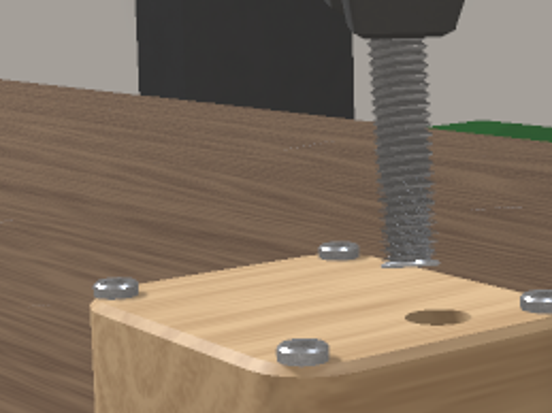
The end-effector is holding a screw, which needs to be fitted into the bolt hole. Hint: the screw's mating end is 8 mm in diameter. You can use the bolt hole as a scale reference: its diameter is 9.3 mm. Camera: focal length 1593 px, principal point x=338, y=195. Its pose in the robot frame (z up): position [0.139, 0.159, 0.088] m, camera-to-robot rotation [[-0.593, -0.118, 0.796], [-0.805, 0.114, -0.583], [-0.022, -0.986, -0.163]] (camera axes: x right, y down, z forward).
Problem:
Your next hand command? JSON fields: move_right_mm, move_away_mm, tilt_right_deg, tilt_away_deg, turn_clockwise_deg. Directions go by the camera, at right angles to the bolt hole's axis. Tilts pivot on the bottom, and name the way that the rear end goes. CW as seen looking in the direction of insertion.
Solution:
{"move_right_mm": 3.6, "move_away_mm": 14.4, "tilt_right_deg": 3, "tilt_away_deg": -13, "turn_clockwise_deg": 0}

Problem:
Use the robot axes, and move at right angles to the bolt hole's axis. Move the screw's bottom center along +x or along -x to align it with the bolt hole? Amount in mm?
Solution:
8.8 mm +x

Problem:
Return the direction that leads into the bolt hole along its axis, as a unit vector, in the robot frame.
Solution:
[0.00, 0.00, -1.00]

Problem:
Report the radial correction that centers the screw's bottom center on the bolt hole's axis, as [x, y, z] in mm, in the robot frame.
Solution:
[8.8, -11.9, 0.0]

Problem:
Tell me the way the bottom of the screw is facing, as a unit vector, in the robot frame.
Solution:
[-0.20, 0.10, -0.97]

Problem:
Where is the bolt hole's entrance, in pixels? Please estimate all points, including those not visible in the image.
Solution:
x=438, y=317

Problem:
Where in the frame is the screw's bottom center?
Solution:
x=410, y=266

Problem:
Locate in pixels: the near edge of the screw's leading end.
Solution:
x=409, y=266

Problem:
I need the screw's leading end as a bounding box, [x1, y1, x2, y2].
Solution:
[380, 265, 440, 268]

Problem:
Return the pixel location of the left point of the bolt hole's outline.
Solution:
x=404, y=317

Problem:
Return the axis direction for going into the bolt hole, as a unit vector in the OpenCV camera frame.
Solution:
[0.02, 0.99, 0.16]

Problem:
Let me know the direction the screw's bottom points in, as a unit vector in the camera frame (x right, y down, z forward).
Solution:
[0.06, 1.00, -0.06]

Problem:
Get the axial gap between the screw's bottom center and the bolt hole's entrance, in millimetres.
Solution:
10.3

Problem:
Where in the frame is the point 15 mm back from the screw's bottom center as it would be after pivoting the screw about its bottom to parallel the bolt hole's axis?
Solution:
x=408, y=152

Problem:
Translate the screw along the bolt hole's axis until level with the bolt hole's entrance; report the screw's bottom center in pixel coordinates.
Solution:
x=411, y=343
